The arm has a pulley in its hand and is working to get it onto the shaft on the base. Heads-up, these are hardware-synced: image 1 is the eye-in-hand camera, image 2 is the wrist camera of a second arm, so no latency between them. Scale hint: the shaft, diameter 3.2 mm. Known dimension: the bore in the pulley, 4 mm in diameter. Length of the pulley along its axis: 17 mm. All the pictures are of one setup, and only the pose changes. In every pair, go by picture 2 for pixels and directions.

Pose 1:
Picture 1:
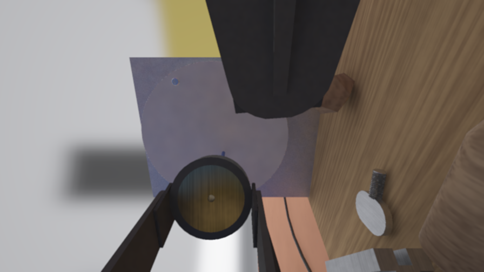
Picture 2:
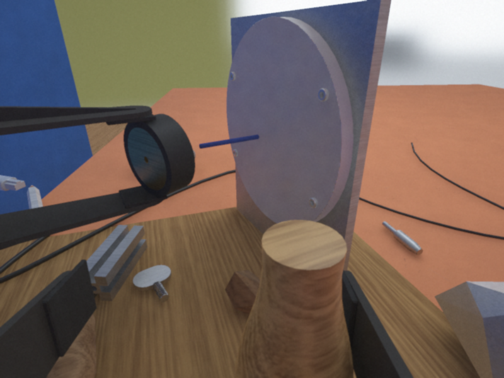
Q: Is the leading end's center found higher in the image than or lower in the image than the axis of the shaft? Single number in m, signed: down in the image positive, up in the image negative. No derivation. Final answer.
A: 0.0002
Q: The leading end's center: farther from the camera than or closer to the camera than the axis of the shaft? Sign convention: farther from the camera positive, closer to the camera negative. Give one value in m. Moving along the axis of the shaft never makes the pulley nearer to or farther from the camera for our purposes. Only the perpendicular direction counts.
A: -0.0019
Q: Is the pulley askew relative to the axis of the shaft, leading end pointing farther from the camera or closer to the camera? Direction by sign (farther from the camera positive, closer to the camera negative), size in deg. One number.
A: 19
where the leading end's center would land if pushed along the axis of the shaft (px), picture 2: (200, 146)
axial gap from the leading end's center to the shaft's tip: 0.0191 m

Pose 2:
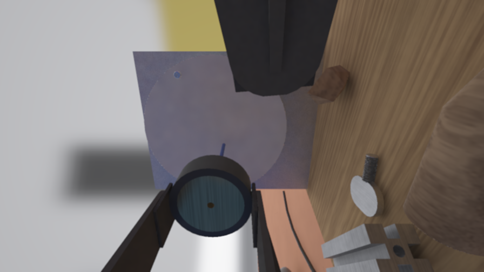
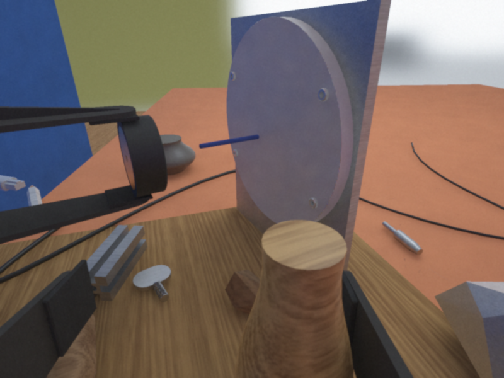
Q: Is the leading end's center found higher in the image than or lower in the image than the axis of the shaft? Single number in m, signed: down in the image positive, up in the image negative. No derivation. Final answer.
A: 0.0001
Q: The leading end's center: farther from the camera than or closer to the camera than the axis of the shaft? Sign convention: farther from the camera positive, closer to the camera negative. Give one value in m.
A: 0.0001
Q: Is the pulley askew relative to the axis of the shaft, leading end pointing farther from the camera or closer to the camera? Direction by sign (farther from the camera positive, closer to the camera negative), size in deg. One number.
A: 0
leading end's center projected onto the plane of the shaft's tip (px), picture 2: (199, 146)
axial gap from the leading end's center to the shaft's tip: 0.0274 m

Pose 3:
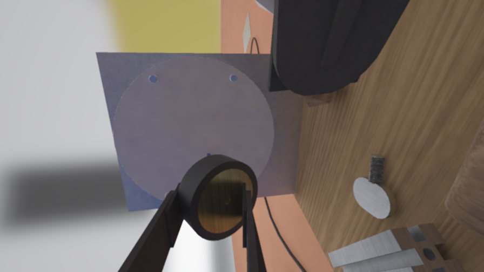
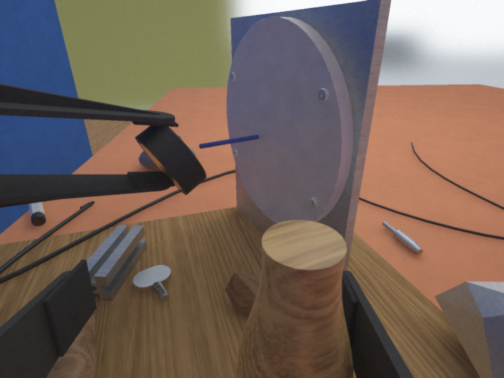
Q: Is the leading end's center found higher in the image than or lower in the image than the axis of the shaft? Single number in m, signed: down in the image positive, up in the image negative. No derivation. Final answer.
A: 0.0004
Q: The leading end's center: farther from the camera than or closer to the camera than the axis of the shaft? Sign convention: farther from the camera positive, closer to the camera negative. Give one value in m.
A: 0.0010
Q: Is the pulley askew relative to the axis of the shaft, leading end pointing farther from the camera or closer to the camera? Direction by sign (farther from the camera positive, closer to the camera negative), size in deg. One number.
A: -5
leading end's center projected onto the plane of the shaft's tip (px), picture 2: (199, 147)
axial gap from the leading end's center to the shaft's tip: 0.0110 m

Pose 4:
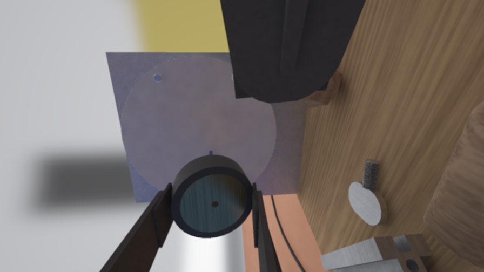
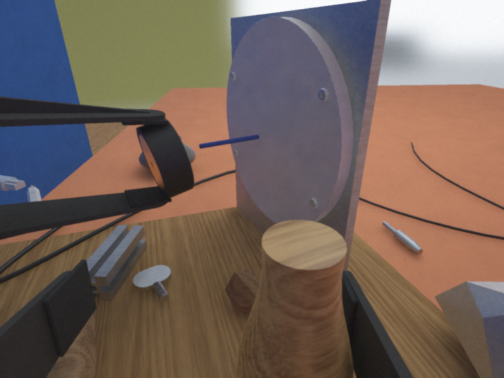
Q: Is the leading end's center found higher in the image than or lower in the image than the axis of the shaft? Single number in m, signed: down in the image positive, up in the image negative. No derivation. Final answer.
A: 0.0028
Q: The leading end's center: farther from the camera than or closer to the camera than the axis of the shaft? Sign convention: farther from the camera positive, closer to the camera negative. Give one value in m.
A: 0.0005
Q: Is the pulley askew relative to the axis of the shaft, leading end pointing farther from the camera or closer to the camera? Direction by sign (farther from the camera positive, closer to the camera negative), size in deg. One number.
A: -2
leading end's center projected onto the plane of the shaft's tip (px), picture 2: (200, 150)
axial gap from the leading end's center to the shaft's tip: 0.0142 m
